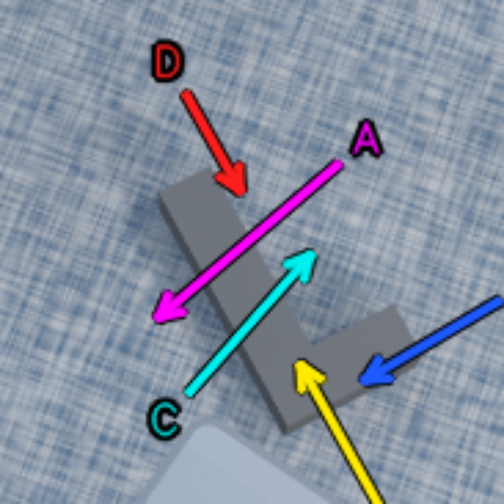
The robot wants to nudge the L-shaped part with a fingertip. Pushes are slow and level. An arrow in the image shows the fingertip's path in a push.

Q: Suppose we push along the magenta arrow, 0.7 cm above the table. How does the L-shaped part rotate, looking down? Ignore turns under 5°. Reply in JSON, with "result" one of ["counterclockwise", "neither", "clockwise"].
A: {"result": "counterclockwise"}
